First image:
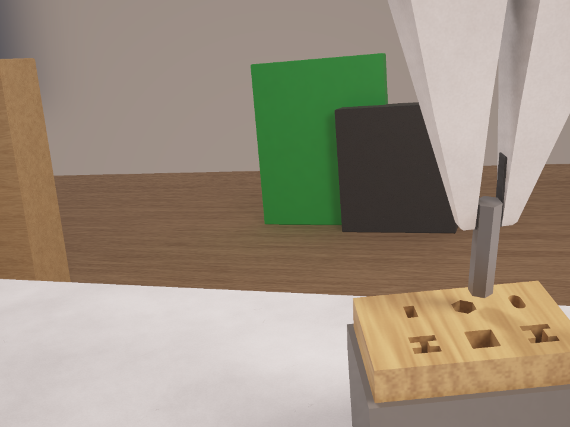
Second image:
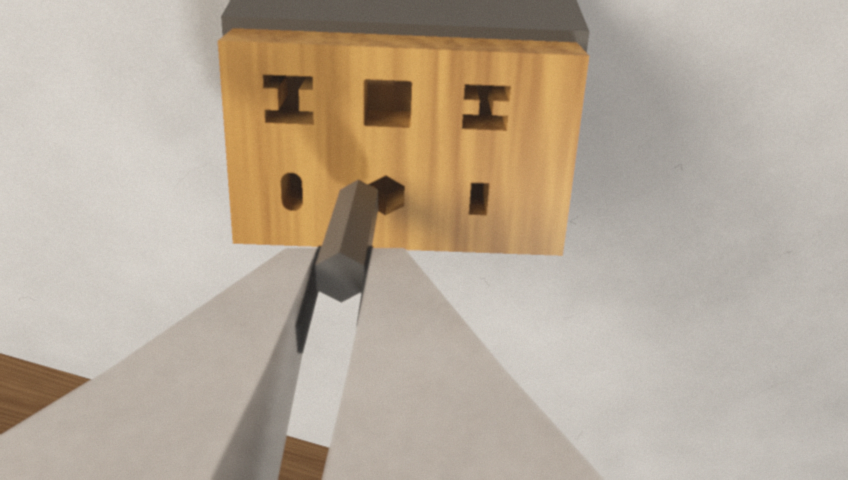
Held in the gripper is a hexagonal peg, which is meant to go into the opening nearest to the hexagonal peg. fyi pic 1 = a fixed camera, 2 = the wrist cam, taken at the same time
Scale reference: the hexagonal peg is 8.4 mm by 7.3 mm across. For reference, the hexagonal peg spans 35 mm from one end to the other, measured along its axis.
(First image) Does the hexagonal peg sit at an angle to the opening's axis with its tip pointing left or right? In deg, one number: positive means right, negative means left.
-1
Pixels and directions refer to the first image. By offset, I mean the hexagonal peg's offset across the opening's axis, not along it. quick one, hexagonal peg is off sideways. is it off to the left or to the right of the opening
to the right
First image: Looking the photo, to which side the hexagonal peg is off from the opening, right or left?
Right
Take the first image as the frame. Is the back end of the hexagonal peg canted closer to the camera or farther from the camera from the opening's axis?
Closer
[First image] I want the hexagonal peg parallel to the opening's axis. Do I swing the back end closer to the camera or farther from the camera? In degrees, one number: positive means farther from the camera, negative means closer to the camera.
2
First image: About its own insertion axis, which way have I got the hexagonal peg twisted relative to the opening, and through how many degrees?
Counterclockwise, through 2 degrees.
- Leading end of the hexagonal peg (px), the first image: (480, 291)
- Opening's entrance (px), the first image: (463, 306)
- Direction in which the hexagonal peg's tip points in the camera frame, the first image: [0.06, 0.88, 0.47]
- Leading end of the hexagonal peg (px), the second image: (359, 199)
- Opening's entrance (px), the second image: (385, 195)
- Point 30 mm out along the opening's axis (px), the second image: (377, 262)
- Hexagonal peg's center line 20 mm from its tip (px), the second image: (349, 239)
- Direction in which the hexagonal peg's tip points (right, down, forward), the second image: [0.00, -0.39, 0.92]
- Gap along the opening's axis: 6.9 mm
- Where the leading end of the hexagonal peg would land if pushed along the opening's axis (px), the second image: (361, 186)
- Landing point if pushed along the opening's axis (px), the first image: (479, 308)
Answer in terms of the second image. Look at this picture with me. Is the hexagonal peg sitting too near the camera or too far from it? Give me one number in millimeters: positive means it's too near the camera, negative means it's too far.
+1.0 mm
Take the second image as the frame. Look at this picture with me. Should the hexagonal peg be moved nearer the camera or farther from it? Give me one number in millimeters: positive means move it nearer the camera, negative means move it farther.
-1.0 mm
